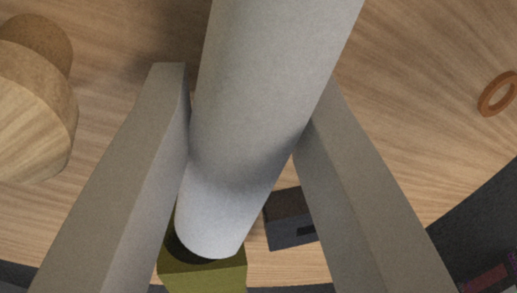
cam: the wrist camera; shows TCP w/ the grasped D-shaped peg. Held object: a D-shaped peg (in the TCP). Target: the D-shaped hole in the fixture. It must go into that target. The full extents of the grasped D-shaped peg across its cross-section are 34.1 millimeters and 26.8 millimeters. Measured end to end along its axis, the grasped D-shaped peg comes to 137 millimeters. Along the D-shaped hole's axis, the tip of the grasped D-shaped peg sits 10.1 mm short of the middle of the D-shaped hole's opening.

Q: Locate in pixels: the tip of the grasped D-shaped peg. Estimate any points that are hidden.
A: (213, 223)
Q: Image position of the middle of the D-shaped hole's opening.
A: (197, 230)
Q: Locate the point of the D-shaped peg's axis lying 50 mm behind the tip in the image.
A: (238, 152)
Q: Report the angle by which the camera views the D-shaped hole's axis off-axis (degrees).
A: 25°
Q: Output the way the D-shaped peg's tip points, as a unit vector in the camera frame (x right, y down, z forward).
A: [-0.21, 0.72, 0.66]
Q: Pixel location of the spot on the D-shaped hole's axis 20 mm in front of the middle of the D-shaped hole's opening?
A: (193, 210)
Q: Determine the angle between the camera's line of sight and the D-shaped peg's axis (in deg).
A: 29°
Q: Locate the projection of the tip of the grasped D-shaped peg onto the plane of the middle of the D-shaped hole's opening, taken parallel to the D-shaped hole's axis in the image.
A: (214, 233)
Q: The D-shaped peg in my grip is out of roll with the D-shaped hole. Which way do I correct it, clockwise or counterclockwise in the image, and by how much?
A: Counterclockwise, by 8°.
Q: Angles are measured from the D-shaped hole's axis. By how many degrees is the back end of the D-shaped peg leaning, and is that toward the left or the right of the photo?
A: 12°, toward the right.
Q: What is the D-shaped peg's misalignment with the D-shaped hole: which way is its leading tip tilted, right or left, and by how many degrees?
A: Left, 12 degrees
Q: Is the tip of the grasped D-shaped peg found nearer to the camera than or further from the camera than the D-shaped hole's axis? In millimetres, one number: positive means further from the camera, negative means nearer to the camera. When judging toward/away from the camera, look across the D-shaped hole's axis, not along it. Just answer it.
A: -2.6
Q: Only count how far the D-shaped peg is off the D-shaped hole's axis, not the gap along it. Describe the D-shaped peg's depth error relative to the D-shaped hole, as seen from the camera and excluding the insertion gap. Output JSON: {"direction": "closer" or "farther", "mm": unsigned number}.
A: {"direction": "closer", "mm": 2.6}
